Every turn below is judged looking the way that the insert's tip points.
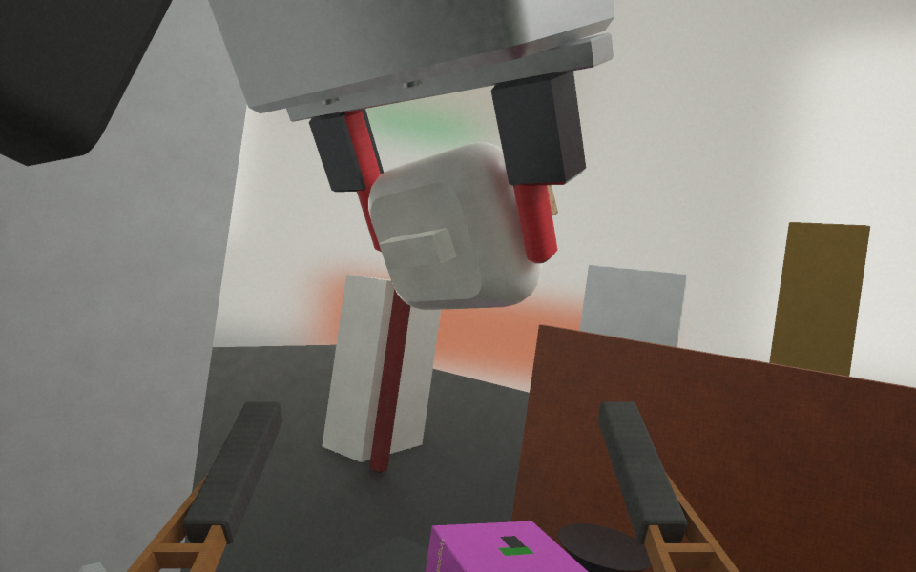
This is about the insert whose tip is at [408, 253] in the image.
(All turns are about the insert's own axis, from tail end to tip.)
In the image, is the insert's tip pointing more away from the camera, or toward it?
Toward

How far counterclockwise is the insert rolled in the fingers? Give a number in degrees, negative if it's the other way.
-9

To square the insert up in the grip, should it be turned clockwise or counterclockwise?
Counterclockwise
